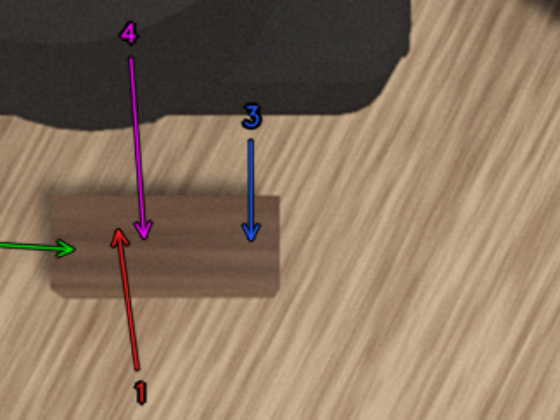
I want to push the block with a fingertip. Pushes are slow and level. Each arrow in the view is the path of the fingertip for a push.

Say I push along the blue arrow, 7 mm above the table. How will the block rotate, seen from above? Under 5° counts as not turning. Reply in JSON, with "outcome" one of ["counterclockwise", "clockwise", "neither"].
{"outcome": "clockwise"}
